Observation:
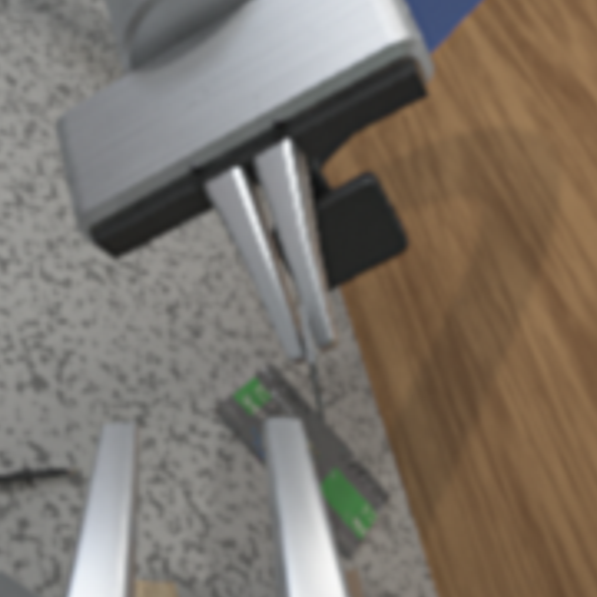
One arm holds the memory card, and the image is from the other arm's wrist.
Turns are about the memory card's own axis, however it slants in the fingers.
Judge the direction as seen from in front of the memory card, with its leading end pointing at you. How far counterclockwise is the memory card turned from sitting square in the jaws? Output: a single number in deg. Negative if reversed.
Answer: -19
